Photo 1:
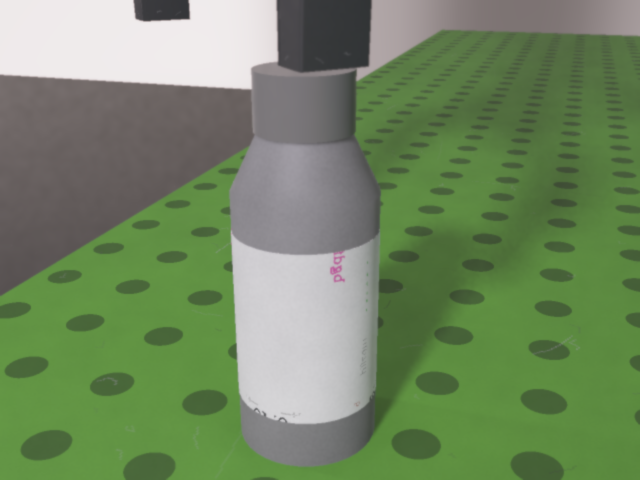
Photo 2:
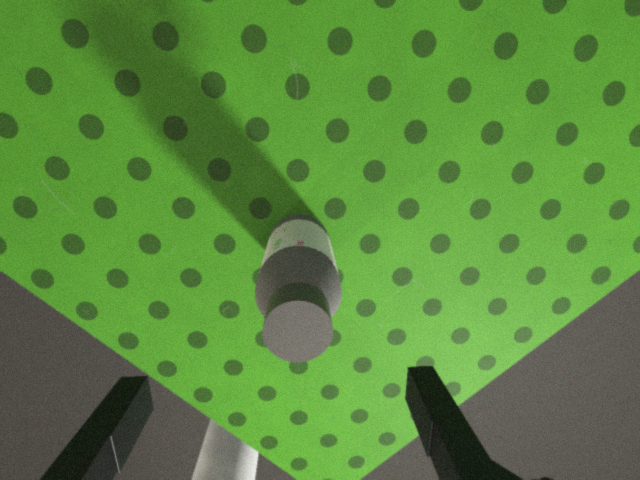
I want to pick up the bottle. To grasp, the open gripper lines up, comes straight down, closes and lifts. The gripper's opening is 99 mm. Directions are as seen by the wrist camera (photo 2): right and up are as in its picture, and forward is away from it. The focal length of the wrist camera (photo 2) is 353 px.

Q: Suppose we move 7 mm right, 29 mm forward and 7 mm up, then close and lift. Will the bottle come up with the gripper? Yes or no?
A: No

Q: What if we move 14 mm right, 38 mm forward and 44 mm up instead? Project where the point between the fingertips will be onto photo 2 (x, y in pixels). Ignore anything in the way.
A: (318, 266)

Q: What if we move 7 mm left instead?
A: (261, 387)

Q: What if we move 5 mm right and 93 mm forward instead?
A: (304, 328)

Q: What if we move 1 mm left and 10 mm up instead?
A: (278, 362)

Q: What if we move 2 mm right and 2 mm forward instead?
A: (287, 385)

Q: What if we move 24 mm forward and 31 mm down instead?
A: (286, 434)

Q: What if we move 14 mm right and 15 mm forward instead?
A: (316, 373)

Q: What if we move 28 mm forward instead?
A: (287, 362)
